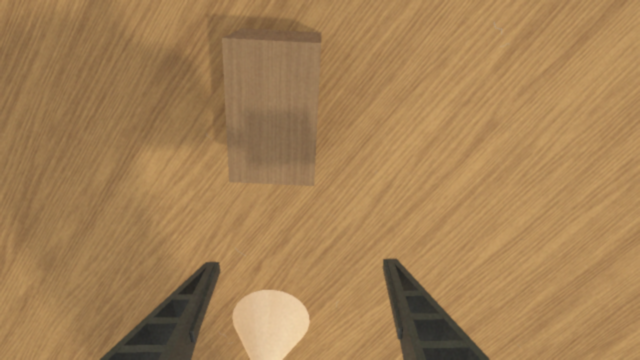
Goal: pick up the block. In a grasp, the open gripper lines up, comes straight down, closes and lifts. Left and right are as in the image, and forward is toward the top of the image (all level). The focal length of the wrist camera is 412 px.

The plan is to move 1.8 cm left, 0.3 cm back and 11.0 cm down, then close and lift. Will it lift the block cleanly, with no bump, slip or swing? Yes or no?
Yes

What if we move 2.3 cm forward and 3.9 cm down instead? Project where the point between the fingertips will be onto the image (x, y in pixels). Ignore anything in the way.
[304, 168]

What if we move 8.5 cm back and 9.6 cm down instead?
[310, 280]

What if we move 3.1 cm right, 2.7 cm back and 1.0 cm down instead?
[376, 302]

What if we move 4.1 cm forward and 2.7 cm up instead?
[294, 203]
